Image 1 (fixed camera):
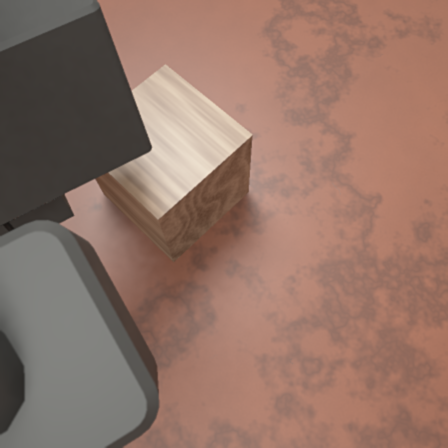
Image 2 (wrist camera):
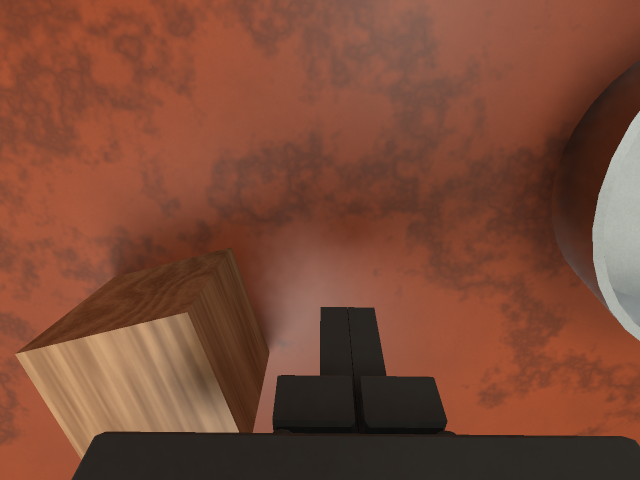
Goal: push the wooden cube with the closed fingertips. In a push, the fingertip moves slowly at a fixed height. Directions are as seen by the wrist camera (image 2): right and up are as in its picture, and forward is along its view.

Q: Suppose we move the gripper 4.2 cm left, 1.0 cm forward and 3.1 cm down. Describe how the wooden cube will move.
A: It slides, and turns clockwise by about 30° (seen from above).

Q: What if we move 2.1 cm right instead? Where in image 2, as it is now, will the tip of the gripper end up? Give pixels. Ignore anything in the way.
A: [408, 317]

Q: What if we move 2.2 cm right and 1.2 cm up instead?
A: [411, 284]

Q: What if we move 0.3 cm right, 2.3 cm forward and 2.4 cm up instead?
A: [349, 247]

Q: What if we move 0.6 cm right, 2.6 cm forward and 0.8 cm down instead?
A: [356, 323]

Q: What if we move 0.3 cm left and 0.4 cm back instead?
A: [339, 320]
